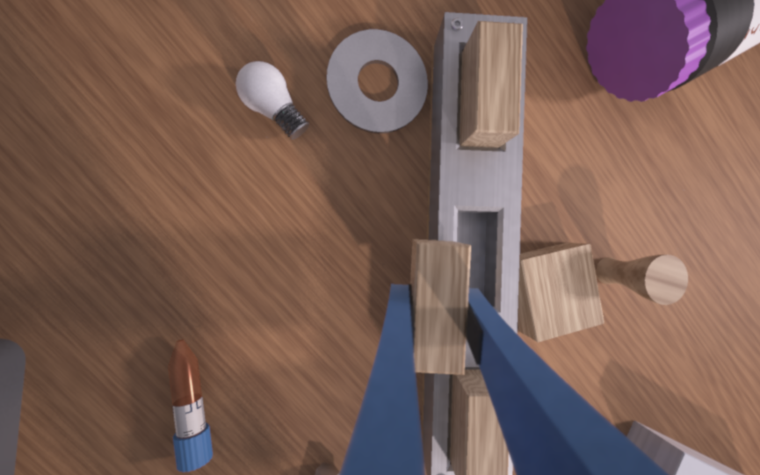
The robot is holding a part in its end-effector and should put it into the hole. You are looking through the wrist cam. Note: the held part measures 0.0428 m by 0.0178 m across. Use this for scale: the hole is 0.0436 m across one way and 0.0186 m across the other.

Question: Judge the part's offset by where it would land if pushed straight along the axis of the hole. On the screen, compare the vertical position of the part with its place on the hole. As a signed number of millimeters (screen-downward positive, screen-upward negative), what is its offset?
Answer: +12.6 mm

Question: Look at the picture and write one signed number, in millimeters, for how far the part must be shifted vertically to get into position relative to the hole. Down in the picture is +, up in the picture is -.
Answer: -12.6 mm

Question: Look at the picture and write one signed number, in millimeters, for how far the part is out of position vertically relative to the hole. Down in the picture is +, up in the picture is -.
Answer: +12.6 mm

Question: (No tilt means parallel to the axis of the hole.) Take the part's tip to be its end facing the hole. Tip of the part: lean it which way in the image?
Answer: Left

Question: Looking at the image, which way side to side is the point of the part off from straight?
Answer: Right

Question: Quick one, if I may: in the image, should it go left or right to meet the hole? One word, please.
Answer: right

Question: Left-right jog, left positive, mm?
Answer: -21.8 mm

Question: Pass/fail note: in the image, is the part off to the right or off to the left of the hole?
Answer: Off to the left
